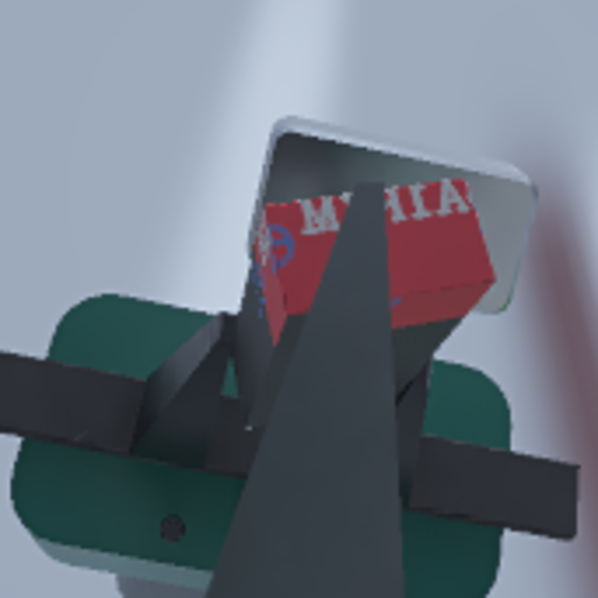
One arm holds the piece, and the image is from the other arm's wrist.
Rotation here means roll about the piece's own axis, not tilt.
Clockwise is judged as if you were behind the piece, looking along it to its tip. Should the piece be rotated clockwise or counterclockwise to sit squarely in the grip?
counterclockwise
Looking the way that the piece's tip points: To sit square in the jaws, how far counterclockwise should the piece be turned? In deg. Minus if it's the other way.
21.9
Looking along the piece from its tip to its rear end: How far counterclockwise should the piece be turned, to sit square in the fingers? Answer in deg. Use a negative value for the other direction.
-21.9
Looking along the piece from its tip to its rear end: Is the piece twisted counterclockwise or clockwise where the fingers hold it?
counterclockwise
